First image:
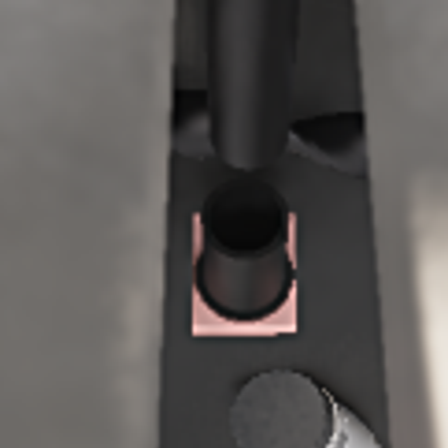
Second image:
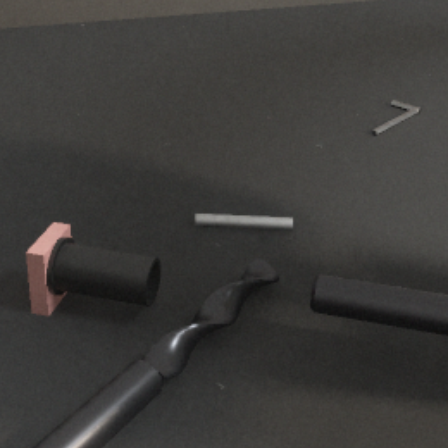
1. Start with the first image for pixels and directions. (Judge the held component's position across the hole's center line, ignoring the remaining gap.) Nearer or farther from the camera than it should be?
nearer
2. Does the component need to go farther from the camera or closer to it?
Farther from the camera, by 7.0 mm.
